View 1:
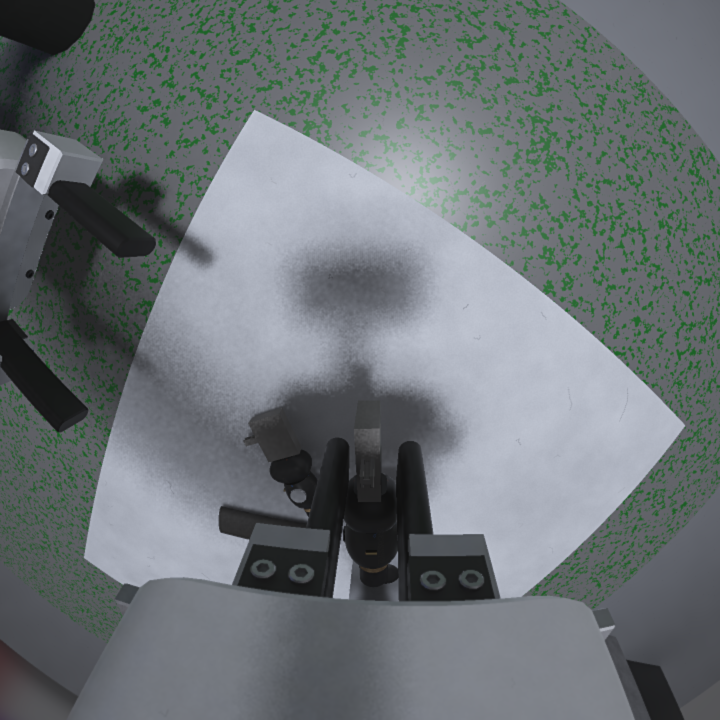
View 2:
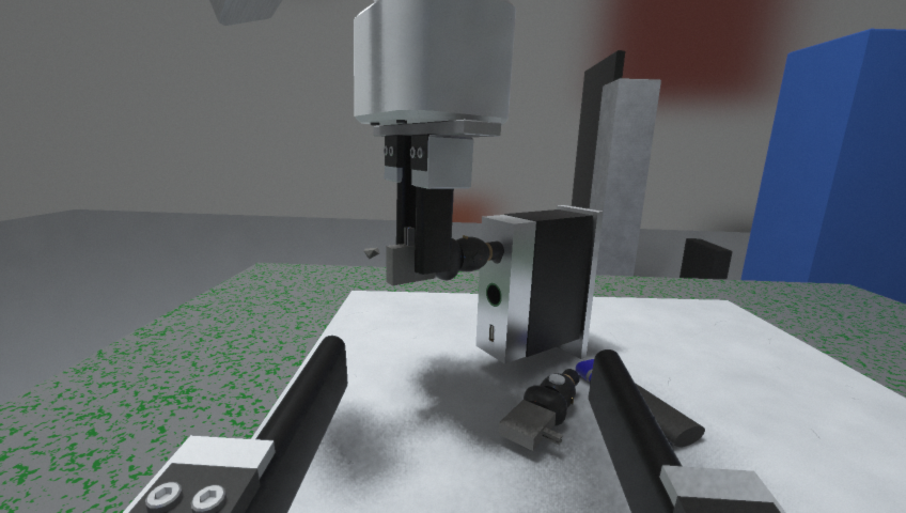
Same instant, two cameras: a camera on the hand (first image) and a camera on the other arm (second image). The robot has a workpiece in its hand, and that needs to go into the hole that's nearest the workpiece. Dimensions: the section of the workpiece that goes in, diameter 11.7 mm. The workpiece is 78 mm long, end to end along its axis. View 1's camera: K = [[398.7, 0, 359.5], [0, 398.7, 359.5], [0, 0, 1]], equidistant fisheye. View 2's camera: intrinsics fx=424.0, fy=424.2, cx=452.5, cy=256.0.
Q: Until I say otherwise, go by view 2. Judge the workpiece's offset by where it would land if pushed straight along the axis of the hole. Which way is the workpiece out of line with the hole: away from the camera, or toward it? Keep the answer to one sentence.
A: It is out of line toward the camera.
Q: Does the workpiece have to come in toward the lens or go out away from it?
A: out
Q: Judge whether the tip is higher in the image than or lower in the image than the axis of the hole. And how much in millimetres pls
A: 2.9 mm higher
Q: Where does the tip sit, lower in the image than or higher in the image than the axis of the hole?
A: higher
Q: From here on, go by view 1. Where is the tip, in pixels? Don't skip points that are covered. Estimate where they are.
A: (373, 577)
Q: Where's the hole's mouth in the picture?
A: (385, 573)
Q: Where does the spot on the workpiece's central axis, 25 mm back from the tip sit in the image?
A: (372, 536)
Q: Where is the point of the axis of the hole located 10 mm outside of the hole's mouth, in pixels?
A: (385, 558)
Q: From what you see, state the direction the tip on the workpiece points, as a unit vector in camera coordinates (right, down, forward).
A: [0.04, 0.95, 0.31]
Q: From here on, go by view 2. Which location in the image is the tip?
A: (498, 249)
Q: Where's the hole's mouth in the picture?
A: (496, 254)
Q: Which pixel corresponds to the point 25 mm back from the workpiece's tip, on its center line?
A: (467, 254)
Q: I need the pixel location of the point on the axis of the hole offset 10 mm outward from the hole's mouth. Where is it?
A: (484, 256)
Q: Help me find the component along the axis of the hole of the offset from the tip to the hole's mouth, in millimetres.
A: 2.6
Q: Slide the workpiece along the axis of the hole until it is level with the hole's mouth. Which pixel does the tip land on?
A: (501, 249)
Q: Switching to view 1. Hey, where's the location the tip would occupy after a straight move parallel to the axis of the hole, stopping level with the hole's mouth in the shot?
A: (373, 581)
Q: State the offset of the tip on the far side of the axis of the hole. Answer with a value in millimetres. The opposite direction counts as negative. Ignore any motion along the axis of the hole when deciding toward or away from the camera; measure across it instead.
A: -4.4
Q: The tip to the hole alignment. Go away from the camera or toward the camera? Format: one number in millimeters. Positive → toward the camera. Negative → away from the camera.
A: -4.4
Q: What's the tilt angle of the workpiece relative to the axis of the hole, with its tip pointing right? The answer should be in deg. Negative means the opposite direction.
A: 0
